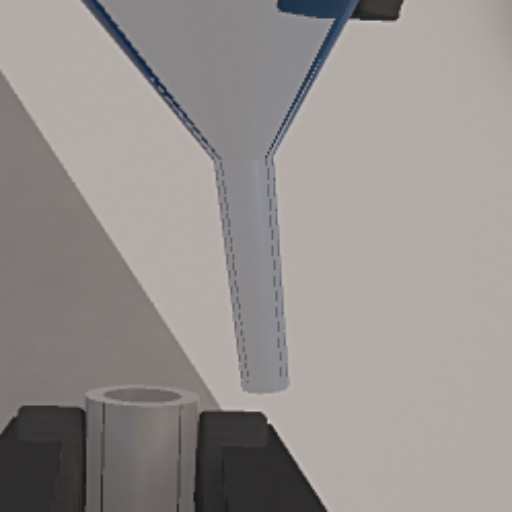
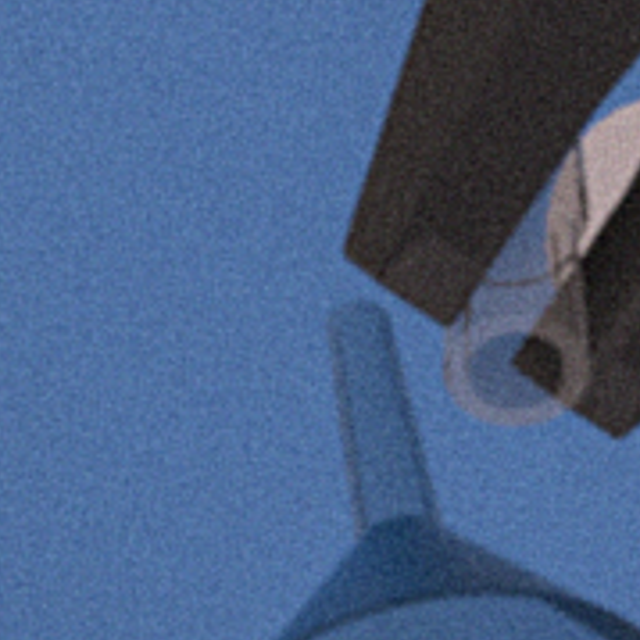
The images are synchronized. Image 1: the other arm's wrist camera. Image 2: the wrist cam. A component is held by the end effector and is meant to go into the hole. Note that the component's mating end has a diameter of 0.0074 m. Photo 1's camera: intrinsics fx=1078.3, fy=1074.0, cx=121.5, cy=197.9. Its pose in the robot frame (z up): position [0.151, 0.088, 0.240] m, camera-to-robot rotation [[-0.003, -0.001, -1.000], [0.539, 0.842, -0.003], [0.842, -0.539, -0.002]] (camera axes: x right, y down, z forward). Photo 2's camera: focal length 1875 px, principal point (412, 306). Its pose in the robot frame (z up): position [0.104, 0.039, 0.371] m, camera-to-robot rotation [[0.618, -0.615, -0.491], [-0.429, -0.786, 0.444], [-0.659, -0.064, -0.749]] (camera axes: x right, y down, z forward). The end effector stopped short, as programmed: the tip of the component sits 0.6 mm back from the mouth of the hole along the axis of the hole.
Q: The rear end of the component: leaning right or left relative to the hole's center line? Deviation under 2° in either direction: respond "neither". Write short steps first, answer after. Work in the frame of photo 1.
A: Tip at (265, 387)
30 mm back along its center line: (243, 154)
If it were straight, that would be at (270, 152)
The difference has a component of 28.7 px left
At about 7.97 px/mm, that's 28.7 / 7.97 = 3.6 mm
Its rear end leans asin(3.6 / 30) = 7° that way, so its tip points right
Final answer: Left

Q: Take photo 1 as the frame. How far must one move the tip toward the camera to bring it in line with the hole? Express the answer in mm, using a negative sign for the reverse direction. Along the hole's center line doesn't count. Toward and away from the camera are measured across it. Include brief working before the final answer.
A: Photo 1: tip at (265, 387), hole at (142, 395)
Photo 2: tip at (358, 324), hole at (516, 371)
Let g be the gap along the axis, d the offset away from photo 1's camera, and s the offset to the right in photo 1
s ≈ 15.4 mm
In photo 1 it looks 1.5 mm out along the axis: 0.98 g + 0.18 d - 0.01 s = 1.5
In photo 2 it looks -14.7 mm across the axis (right is positive): -0.73 d - 0.69 s = -14.7
Solving: g = 0.7 mm, d = 5.6 mm
Final answer: +5.6

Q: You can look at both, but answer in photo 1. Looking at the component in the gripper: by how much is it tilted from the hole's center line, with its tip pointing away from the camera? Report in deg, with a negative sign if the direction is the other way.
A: +6
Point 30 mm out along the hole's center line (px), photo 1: (148, 153)
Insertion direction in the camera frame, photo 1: [-0.02, 1.00, 0.00]
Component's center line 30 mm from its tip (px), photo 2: (403, 552)
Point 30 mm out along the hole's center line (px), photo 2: (528, 602)
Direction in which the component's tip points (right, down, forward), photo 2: [-0.15, -0.61, 0.78]
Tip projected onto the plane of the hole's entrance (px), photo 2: (358, 319)
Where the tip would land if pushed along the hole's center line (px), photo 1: (265, 391)
